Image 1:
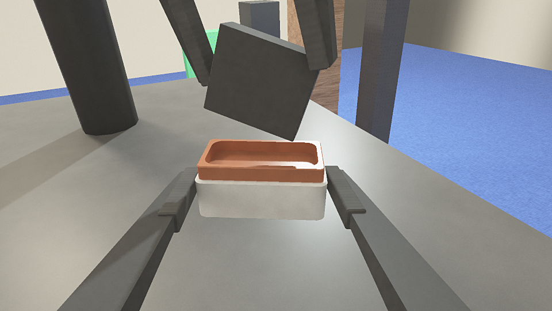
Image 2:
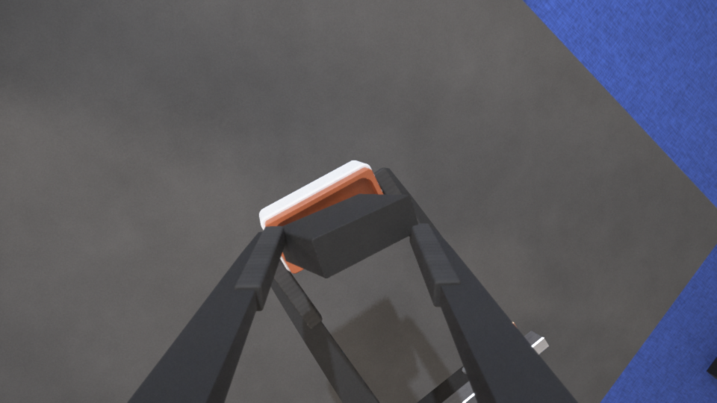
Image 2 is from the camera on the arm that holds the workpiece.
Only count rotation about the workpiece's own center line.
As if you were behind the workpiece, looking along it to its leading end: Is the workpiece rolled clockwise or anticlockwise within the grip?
anticlockwise
